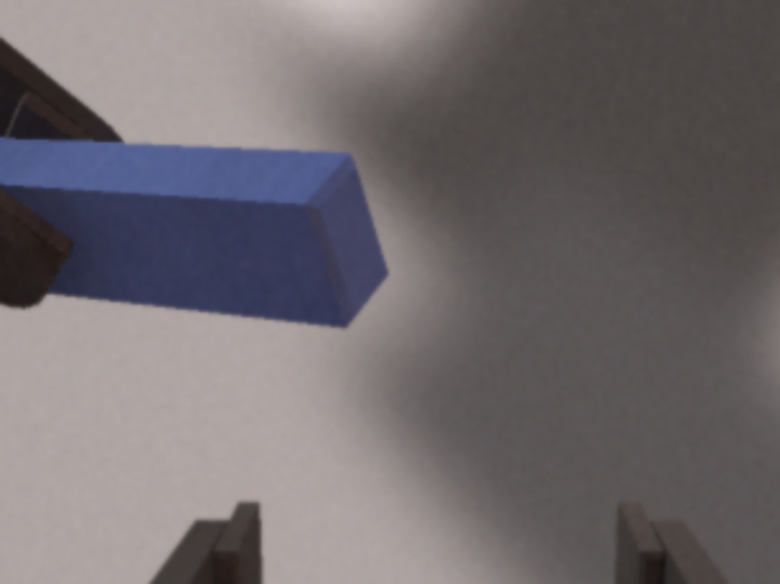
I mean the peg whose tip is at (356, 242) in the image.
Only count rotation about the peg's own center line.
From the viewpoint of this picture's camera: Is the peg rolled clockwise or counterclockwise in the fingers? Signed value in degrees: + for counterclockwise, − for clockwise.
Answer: -7

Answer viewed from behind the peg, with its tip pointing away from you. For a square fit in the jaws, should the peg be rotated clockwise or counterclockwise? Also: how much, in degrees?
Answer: 7° clockwise

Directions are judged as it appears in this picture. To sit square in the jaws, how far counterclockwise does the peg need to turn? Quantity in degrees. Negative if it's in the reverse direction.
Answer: 7

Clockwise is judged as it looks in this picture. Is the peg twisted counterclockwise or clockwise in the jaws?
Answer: clockwise
